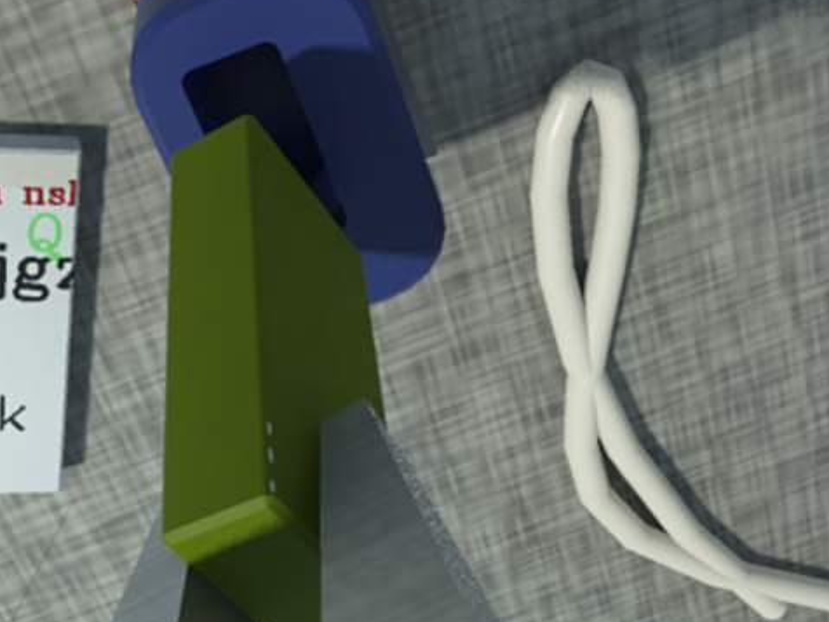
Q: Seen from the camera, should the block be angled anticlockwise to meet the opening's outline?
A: No
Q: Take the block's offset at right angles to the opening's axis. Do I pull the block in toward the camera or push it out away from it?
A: Pull it in toward the camera, 1 mm.
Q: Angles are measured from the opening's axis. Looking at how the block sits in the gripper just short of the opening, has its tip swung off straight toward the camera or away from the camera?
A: Its tip has swung 11° toward the camera.
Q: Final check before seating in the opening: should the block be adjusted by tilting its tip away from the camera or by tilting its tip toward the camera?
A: It should be adjusted by tilting its tip 11° away from the camera.
